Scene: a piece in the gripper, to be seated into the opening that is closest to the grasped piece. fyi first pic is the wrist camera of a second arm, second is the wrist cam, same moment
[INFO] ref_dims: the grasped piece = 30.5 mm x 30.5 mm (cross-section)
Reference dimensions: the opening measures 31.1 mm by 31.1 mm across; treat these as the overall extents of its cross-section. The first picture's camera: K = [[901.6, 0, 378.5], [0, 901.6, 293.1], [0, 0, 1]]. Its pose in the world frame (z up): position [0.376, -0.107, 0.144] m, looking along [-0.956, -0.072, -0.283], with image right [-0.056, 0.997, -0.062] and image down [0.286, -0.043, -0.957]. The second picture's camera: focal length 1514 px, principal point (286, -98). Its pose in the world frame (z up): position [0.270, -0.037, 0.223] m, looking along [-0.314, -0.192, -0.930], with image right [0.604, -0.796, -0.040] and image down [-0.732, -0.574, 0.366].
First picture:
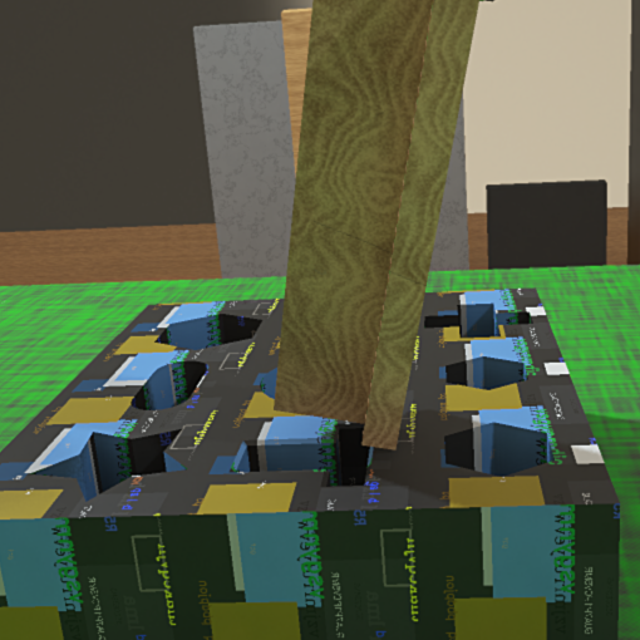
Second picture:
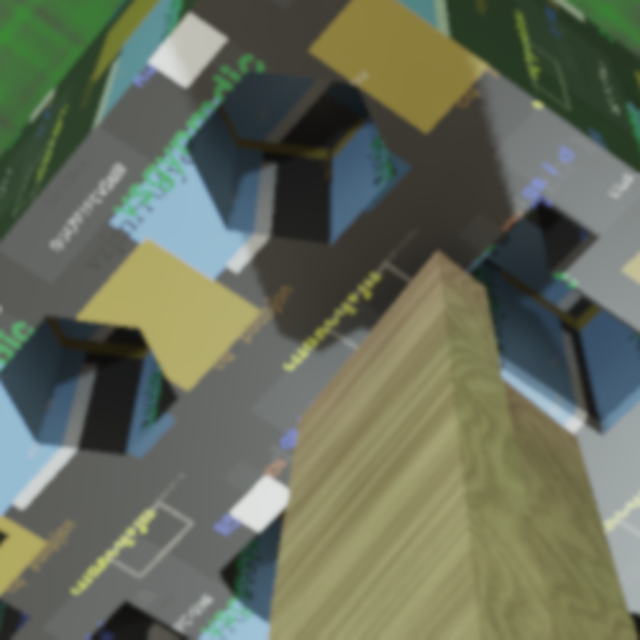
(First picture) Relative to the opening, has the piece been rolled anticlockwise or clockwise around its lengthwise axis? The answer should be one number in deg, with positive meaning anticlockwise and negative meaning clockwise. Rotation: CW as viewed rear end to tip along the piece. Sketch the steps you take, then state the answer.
Across its tip, its midline runs from (278, 392) to (398, 410)
Matched to the opening, that would run from (278, 392) to (398, 410)
So it's rolled about 0°
So: 0
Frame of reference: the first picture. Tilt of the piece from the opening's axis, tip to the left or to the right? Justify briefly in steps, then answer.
Tip at (338, 401)
50 mm back along its center line: (363, 223)
If it were straight, that would be at (322, 205)
The difference has a component of 37.1 px to the right
At about 4.37 px/mm, that's 37.1 / 4.37 = 8.5 mm
Its rear end leans asin(8.5 / 50) = 10° that way, so its tip points to the left
So: Left
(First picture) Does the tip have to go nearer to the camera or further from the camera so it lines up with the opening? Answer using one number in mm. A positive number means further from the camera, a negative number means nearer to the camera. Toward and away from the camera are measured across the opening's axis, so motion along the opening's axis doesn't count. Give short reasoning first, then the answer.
The first picture: tip at (338, 401), opening at (304, 453)
The second picture: tip at (455, 405), opening at (553, 338)
Let g be the gap along the axis, d the offset away from the first picture's camera, and s the offset to the right in the first picture
s ≈ 9.4 mm
In the first picture it looks 11.8 mm out along the axis: 0.9 g + 0.44 d - 0.01 s = 11.8
In the second picture it looks -14.7 mm across the axis (right is positive): -0.66 d - 0.75 s = -14.7
Solving: g = 7.5 mm, d = 11.6 mm
So: -11.6
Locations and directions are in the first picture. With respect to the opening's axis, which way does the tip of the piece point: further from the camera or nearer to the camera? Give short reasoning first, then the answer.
If it were straight, the piece would be seen about 67° from end-on
It's seen about 53° from end-on
Its rear end leans 67 - 53 = 14° nearer to the camera, so its tip points further from the camera
So: Further
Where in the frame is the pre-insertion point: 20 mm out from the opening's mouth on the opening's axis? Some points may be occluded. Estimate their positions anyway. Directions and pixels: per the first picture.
(296, 376)
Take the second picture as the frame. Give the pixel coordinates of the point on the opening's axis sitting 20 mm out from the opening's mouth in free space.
(572, 438)
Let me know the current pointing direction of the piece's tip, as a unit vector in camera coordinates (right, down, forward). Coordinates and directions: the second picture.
[0.07, -0.07, 1.00]
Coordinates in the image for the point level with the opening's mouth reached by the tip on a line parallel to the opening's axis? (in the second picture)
(452, 369)
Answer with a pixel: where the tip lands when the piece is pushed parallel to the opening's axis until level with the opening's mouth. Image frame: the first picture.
(340, 429)
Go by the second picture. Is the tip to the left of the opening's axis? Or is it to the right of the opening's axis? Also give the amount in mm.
Left, 14.6 mm
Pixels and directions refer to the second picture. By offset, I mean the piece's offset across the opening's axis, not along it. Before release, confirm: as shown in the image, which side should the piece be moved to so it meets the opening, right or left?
Right
